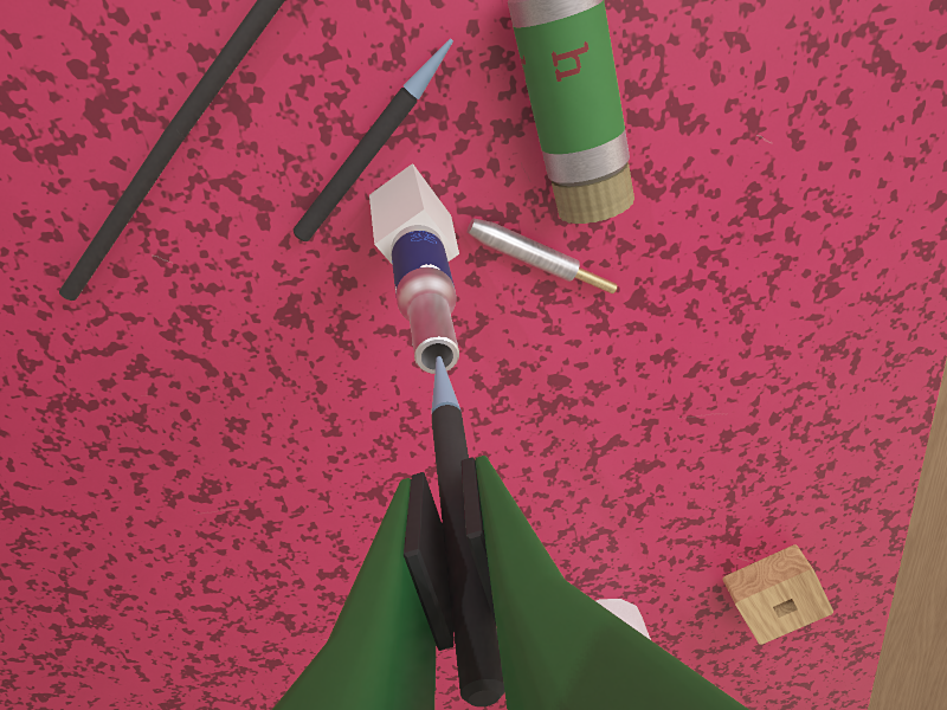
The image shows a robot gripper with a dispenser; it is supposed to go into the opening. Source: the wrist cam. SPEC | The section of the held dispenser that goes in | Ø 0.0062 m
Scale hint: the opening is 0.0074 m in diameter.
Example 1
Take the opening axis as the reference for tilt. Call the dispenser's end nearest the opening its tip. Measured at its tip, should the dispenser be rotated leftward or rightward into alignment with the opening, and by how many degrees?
Leftward, 2°
